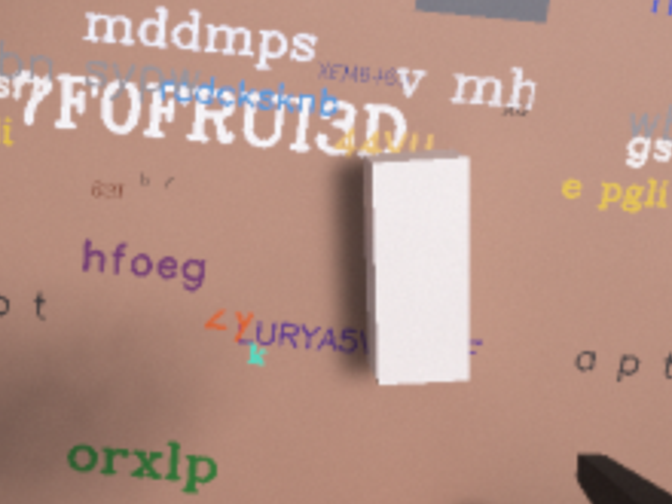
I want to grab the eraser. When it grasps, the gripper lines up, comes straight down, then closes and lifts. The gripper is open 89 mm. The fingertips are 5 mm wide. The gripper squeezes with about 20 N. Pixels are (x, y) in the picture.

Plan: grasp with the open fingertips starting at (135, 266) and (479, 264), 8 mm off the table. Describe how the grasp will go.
It's held firmly, and lifts cleanly.
